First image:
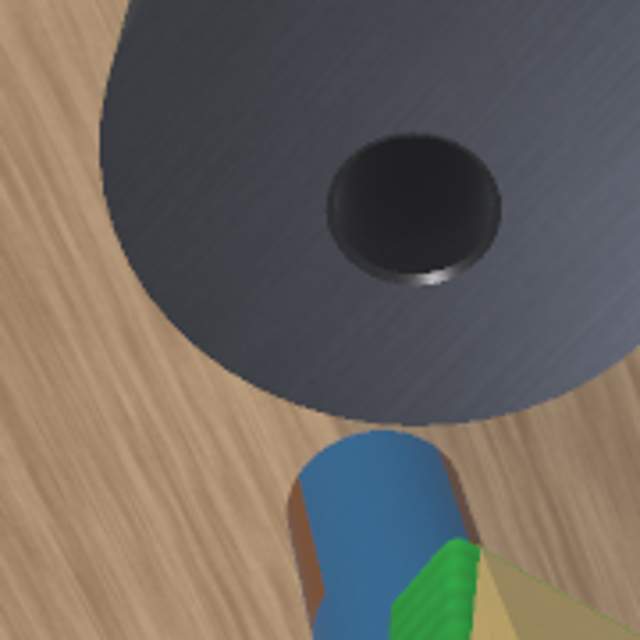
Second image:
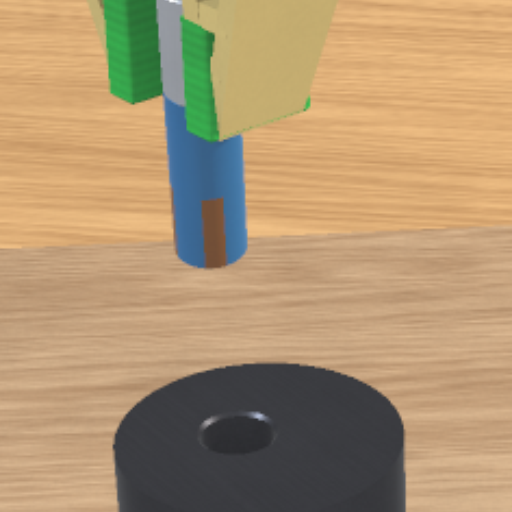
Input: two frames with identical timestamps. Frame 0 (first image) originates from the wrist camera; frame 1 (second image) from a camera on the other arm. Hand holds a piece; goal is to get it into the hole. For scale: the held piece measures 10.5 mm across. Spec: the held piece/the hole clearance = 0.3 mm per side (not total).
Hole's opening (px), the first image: (413, 210)
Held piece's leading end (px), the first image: (374, 502)
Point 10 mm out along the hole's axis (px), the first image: (412, 285)
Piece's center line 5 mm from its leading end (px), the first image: (387, 550)
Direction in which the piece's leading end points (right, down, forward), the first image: [-0.17, -0.47, 0.87]
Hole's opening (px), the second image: (237, 432)
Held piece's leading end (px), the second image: (211, 248)
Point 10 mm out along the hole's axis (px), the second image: (234, 374)
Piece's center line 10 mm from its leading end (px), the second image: (207, 191)
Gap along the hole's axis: 29.2 mm
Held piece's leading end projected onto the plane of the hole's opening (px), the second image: (221, 422)
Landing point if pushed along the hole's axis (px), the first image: (383, 251)

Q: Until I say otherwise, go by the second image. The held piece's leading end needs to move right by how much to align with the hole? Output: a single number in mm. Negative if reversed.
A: +2.4

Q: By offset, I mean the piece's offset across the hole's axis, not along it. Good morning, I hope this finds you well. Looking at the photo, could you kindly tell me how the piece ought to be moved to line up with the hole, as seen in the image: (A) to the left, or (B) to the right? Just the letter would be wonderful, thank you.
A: B

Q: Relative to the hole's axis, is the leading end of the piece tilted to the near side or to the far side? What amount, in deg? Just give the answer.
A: 11 degrees to the far side

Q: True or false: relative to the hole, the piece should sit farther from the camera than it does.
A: False

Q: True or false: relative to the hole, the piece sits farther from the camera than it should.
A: True
